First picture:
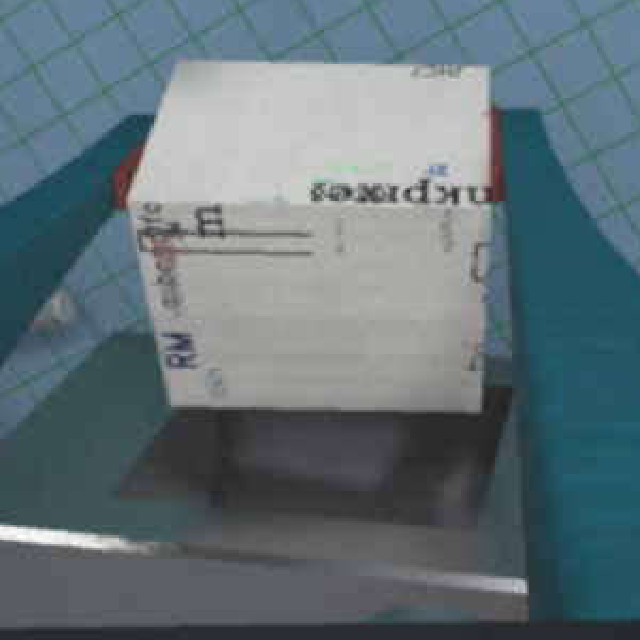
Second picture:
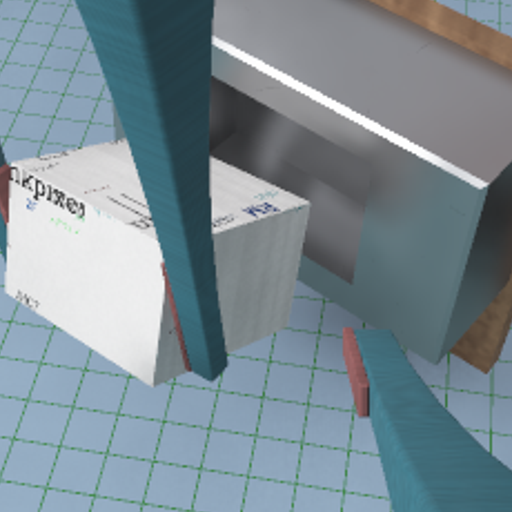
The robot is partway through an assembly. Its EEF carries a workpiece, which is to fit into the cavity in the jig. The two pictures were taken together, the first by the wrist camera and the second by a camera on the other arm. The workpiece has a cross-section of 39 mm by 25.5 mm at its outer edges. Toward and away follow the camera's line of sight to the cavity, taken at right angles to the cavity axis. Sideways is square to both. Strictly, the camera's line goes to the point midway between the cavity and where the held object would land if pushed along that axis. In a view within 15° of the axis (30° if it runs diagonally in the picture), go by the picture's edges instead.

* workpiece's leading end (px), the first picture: [335, 330]
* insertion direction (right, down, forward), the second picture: [0.62, -0.58, 0.52]
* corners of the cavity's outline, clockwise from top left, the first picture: [211, 364], [515, 386], [476, 532], [107, 496]
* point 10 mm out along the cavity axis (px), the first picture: [322, 369]
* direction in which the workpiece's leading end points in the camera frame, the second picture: [0.65, -0.26, 0.72]
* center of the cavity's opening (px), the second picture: [265, 172]
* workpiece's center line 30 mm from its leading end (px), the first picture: [324, 161]
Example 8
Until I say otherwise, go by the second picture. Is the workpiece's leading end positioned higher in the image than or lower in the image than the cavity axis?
lower
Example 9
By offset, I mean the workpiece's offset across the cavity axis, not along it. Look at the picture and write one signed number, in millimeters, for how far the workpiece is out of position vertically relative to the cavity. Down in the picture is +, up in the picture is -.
+2.6 mm
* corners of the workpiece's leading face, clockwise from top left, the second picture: [157, 131], [310, 202], [287, 327], [144, 248]
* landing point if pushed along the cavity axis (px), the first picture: [340, 415]
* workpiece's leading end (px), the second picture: [221, 227]
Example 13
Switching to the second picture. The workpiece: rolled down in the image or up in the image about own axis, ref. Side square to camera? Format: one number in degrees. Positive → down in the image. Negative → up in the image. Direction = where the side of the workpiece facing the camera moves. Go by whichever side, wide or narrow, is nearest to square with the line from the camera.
35
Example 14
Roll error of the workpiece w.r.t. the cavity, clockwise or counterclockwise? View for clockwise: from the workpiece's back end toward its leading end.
counterclockwise
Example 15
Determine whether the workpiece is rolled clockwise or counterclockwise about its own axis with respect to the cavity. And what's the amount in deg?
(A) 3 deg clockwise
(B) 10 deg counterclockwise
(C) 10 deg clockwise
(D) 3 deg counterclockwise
B
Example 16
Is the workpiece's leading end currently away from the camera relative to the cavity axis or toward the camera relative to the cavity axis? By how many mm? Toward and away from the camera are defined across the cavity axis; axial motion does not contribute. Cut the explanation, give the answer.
away, 4.8 mm
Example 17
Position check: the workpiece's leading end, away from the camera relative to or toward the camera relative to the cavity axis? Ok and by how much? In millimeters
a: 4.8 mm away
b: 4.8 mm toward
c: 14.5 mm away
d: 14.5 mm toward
a
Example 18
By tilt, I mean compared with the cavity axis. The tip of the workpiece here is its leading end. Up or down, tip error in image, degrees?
Down 16°
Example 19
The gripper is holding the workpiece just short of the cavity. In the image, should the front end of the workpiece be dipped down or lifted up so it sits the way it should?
up
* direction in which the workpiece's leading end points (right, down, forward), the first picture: [-0.03, 0.80, 0.59]
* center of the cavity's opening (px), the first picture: [327, 437]
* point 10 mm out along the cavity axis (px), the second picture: [232, 199]
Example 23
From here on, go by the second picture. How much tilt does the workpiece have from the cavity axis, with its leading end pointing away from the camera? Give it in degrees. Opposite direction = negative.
15
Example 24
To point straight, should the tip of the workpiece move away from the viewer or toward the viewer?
toward
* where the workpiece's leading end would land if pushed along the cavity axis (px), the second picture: [262, 191]
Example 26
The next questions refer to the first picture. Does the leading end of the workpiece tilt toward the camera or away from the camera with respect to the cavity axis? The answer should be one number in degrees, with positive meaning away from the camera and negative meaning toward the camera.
22
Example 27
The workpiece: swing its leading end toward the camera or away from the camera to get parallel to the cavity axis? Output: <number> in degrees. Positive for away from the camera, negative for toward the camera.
-22
